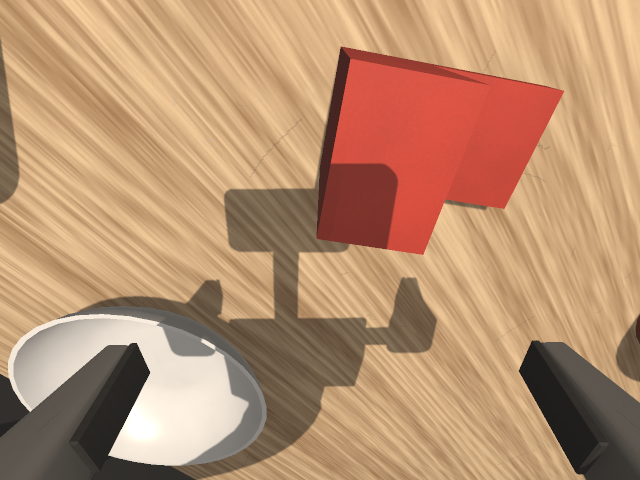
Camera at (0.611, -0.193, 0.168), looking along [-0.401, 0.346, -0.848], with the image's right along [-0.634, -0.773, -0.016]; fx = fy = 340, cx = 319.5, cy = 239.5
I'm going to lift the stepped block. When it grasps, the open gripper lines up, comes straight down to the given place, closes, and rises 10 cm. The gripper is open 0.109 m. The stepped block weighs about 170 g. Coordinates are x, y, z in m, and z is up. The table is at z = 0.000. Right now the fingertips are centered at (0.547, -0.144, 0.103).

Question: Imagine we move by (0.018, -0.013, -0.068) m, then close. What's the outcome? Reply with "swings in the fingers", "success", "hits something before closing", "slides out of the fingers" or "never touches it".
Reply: success
